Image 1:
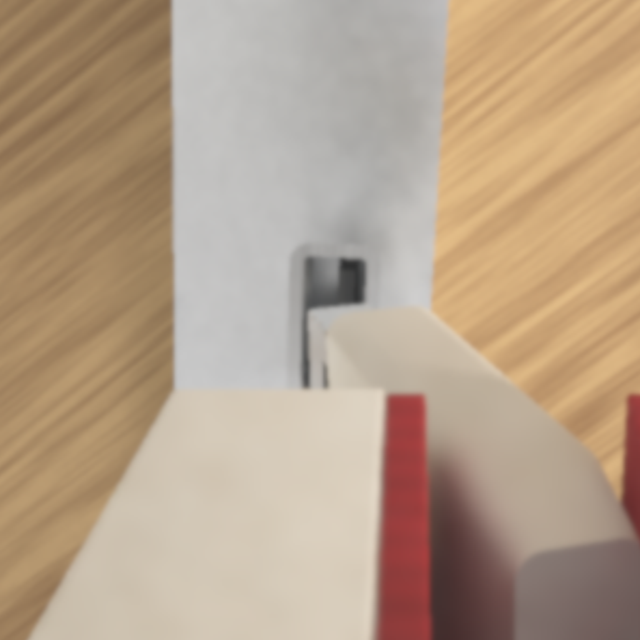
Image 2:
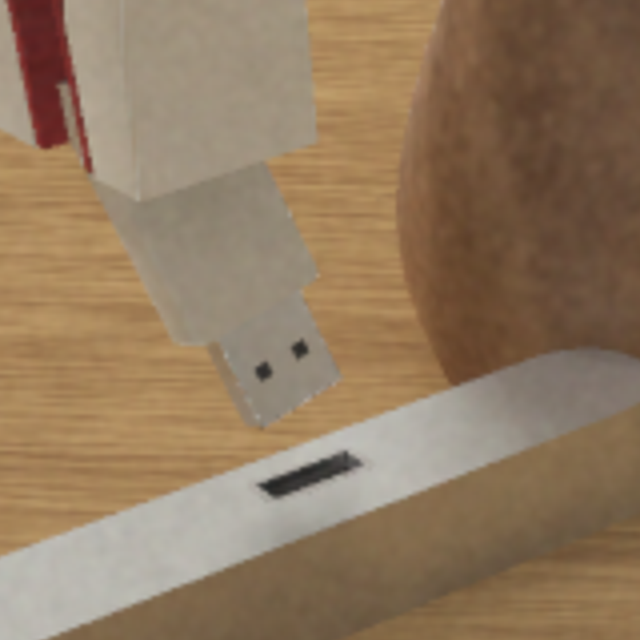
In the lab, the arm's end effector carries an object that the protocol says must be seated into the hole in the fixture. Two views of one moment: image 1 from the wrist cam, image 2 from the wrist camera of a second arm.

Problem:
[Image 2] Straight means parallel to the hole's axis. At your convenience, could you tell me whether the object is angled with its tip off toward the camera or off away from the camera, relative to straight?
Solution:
Toward
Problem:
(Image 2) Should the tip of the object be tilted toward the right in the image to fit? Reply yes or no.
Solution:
no
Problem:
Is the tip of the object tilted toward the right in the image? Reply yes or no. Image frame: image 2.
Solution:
yes
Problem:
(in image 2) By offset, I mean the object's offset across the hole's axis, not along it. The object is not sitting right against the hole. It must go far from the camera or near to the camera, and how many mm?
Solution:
Near to the camera, by 1 mm.
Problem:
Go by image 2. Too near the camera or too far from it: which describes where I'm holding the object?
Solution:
Too far from it.
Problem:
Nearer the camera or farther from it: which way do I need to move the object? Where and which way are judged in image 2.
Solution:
Nearer the camera.
